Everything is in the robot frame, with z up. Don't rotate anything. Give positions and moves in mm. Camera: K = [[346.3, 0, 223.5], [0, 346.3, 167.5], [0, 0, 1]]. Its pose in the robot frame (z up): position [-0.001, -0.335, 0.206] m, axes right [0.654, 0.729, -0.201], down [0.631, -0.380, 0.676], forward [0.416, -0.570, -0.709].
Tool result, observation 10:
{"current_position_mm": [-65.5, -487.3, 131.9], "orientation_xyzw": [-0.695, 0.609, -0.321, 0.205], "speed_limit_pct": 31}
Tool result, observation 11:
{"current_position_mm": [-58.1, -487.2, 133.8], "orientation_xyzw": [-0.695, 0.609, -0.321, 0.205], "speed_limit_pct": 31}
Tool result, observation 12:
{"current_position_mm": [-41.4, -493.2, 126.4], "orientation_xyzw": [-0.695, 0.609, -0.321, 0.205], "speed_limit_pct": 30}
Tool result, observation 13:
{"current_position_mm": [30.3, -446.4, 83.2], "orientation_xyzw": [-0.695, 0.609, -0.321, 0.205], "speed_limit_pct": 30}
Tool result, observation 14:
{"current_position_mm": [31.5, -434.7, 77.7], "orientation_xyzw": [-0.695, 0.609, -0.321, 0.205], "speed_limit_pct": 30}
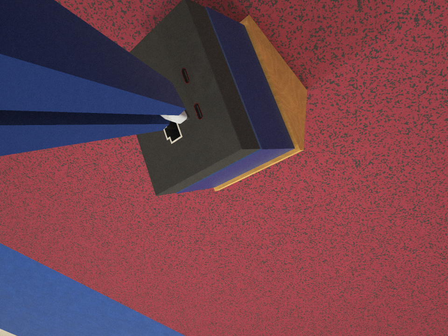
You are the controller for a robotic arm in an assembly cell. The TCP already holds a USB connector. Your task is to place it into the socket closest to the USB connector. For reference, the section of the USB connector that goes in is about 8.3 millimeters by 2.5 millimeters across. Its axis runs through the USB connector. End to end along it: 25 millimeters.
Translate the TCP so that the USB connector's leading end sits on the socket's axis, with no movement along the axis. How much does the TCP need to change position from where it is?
[0.0, 3.1, 0.0]
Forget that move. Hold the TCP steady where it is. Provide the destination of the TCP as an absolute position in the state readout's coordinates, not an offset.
[31.5, -434.7, 77.7]
